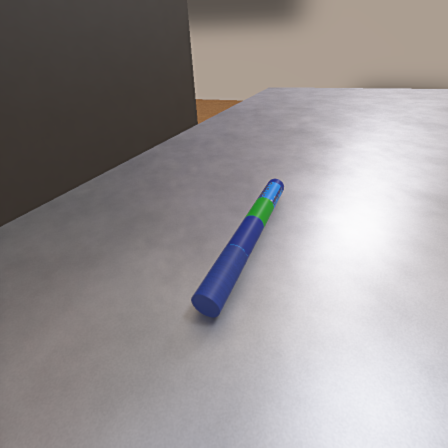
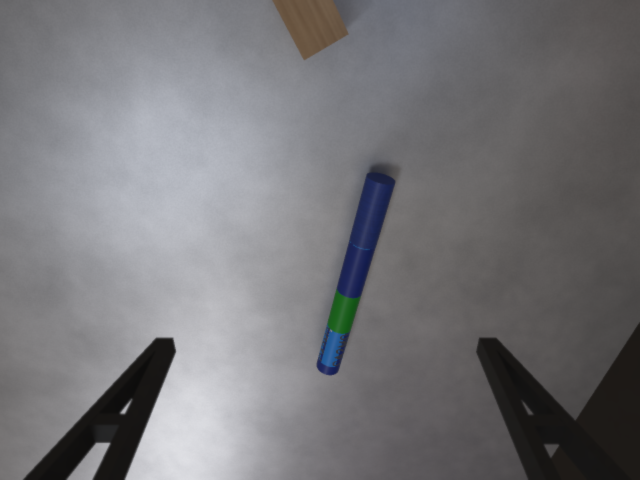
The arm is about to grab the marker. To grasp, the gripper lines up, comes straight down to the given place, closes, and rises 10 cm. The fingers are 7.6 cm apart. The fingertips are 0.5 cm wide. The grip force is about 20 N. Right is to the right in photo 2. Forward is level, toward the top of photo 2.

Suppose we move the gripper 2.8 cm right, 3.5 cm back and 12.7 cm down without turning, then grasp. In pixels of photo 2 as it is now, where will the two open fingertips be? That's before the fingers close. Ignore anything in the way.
[305, 231] and [446, 230]

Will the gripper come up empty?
Yes
